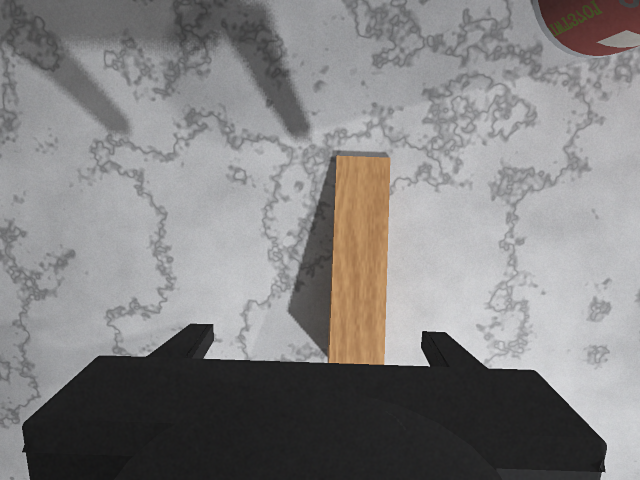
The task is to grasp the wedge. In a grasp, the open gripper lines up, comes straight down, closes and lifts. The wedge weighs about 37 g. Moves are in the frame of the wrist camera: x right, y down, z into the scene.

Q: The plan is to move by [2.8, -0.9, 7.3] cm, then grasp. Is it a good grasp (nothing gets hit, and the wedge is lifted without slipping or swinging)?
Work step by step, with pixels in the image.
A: Open fingertips: [301, 284] and [438, 288]
Their height above the table: 0.6 cm
Way in: clear.
The fingers overlap it by 1.8 cm from their tips.
Width at the pads: 2.7 cm
Once gripped, the pads press on it head-on.
Weight: about 37 g
Center of mass: [356, 298], 0.5 cm horizontally from the middle of where it's gripped
The pads can hold that.
Answer: Yes
